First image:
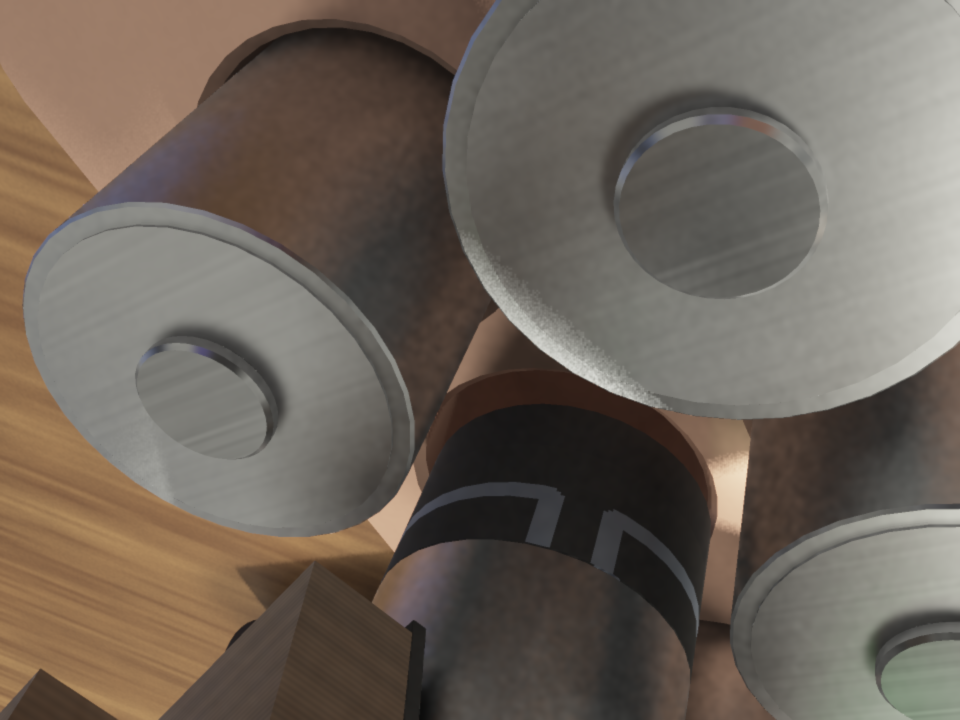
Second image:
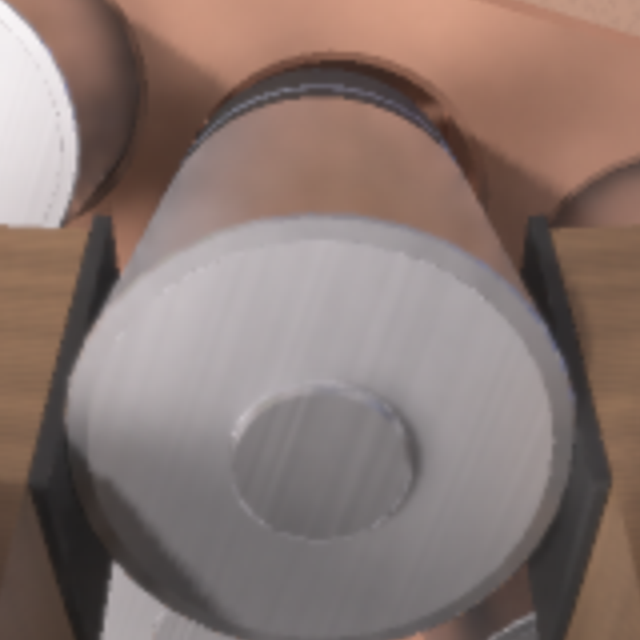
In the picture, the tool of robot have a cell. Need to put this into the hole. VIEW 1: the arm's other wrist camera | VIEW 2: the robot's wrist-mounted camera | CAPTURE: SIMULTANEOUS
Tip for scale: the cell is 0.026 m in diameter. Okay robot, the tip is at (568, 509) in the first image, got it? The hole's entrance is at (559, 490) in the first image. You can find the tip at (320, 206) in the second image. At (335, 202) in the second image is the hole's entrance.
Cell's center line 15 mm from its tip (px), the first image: (529, 641)
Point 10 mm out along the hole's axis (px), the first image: (534, 572)
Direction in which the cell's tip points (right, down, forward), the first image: [0.27, -0.60, 0.75]
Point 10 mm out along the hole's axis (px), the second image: (336, 232)
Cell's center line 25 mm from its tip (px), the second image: (320, 296)
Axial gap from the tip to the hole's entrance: 1.3 mm
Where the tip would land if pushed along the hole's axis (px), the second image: (320, 202)
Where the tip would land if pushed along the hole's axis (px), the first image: (571, 499)
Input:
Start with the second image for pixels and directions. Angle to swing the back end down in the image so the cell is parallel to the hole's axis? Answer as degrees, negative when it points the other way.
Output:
0
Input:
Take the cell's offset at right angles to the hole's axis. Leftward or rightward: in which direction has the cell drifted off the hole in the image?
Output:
Leftward
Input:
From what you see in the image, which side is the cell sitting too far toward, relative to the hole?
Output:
The left
